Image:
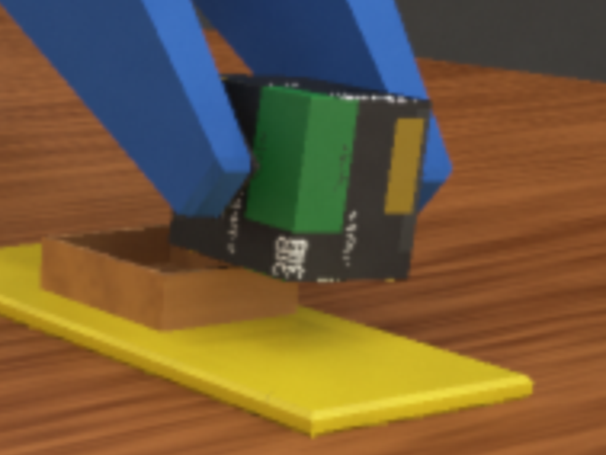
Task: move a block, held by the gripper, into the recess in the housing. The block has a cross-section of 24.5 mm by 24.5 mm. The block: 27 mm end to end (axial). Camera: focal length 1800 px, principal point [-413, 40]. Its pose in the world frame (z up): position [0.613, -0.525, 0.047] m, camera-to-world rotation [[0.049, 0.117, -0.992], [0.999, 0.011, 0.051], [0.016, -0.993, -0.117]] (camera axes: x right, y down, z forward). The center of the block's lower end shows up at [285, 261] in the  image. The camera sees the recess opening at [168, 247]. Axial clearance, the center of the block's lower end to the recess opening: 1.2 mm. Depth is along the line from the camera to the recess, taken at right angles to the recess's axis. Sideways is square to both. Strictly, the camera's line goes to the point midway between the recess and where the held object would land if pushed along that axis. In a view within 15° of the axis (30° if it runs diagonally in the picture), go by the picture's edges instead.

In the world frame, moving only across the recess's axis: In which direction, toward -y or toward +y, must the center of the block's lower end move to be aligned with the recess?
-y
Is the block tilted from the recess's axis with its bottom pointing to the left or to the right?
Left
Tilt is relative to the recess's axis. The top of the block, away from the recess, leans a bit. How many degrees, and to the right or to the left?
3.5° to the right
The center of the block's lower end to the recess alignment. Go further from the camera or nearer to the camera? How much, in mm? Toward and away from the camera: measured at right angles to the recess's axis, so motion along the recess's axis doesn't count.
Unclear from this view: somewhere between 3.0 mm further and 13.0 mm further. I'd look again from closer, or from another side.
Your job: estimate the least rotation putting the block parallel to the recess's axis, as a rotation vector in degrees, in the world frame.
[4, 1, 0]
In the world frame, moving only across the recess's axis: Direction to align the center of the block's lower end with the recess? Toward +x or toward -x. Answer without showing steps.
-x
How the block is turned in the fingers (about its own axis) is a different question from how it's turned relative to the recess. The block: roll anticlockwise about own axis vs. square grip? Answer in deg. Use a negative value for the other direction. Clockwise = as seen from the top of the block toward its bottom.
9.7
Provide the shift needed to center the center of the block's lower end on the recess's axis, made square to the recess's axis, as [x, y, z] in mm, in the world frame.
[-13.9, -13.0, 0.0]
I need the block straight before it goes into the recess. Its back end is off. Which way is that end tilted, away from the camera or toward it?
Away from the camera.
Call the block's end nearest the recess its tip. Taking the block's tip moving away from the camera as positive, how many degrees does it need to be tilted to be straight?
2.4°
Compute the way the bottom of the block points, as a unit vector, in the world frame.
[0.01, -0.07, -1.00]
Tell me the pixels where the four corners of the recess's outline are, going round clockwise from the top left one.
[53, 237], [171, 225], [287, 258], [165, 273]
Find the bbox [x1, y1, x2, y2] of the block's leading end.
[167, 242, 408, 282]
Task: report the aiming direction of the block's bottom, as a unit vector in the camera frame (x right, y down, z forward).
[-0.09, 0.99, 0.10]
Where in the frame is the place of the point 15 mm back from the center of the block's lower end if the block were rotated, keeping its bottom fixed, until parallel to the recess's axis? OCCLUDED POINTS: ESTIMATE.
[291, 165]
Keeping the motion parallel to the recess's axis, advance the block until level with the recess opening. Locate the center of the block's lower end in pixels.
[285, 269]
